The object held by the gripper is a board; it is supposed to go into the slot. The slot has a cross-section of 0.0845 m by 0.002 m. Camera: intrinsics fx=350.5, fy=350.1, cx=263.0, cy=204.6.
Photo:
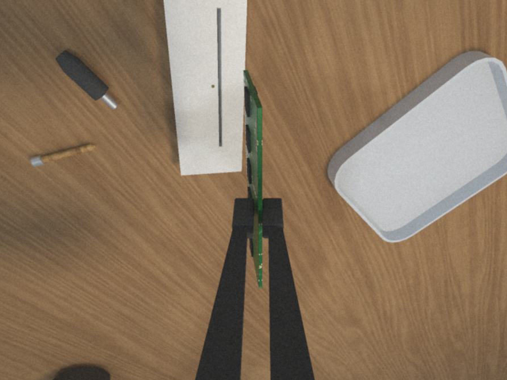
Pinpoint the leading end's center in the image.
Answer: (248, 168)
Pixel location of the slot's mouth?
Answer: (219, 86)
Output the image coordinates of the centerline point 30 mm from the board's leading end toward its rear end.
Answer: (259, 214)
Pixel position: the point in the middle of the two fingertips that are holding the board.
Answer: (258, 204)
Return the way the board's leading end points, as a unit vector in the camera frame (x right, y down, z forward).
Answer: [-0.17, -0.63, 0.75]
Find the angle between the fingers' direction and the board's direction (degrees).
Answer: 9.8 degrees
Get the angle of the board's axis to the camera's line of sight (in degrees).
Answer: 34.7 degrees
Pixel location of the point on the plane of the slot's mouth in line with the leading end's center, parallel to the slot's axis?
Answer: (222, 90)
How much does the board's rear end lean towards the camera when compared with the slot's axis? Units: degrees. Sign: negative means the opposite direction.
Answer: 0.7
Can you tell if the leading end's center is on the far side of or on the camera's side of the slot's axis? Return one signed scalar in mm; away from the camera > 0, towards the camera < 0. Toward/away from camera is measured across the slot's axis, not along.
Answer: 3.1
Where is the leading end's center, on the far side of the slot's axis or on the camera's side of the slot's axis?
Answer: far side
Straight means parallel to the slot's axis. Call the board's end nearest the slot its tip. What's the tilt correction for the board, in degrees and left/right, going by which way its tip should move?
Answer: 2.7° left
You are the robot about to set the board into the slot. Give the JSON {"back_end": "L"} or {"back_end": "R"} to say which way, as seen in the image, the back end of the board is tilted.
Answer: {"back_end": "L"}
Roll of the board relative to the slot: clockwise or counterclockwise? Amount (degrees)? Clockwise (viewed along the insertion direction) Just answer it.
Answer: counterclockwise, 3.7 degrees
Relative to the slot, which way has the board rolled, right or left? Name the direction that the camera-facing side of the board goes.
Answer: left
